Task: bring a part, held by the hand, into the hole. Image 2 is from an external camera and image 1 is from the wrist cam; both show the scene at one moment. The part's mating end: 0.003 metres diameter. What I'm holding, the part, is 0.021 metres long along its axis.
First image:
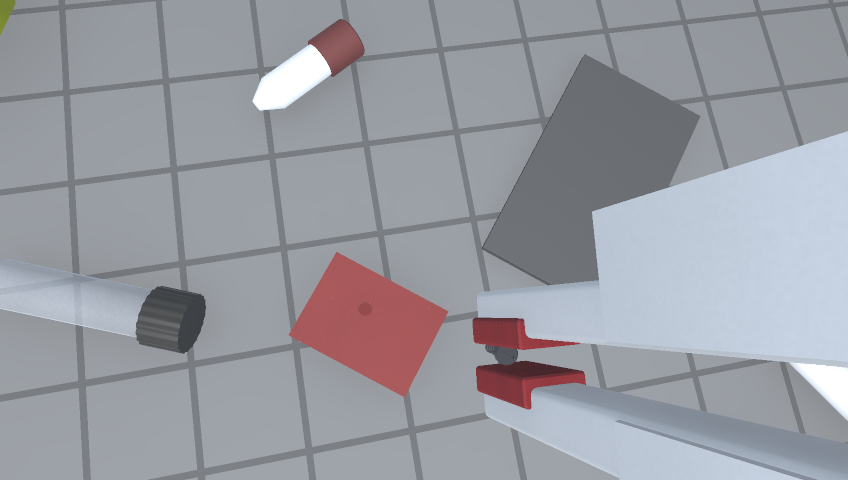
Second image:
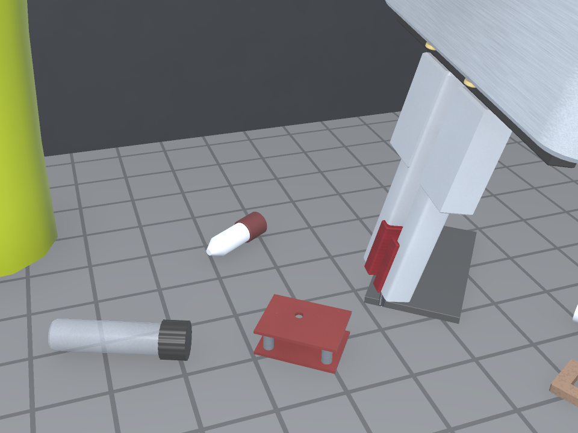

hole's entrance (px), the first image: (365, 308)
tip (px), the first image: (489, 347)
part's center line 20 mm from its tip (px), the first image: (506, 353)
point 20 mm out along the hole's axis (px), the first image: (362, 304)
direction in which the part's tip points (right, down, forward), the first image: [-0.10, 0.13, 0.99]
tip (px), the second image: (381, 304)
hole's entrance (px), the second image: (299, 315)
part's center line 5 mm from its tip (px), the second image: (382, 296)
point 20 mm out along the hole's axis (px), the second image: (300, 281)
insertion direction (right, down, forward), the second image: [-0.02, 0.85, 0.53]
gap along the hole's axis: 12 mm
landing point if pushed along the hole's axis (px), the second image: (379, 323)
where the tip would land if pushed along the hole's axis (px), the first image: (482, 347)

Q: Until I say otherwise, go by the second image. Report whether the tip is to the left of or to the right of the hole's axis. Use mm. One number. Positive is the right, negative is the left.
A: 38

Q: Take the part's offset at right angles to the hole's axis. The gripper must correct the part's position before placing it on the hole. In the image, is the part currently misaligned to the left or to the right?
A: To the right

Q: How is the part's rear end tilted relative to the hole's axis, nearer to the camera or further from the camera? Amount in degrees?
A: nearer, 3°

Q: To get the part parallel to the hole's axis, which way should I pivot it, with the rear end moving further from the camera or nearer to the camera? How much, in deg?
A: further, 3°

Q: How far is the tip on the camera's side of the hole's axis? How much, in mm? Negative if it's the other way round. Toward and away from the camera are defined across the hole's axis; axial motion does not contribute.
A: 1

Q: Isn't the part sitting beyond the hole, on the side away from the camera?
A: No
